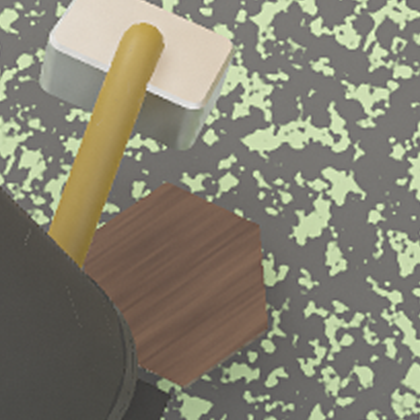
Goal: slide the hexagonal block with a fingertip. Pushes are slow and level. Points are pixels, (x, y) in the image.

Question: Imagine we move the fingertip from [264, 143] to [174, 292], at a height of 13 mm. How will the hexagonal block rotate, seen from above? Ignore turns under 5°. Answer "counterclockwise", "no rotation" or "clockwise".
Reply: no rotation

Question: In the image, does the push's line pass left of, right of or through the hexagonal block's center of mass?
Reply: Through it

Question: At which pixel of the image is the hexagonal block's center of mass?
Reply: [176, 287]

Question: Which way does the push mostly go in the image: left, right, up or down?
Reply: down
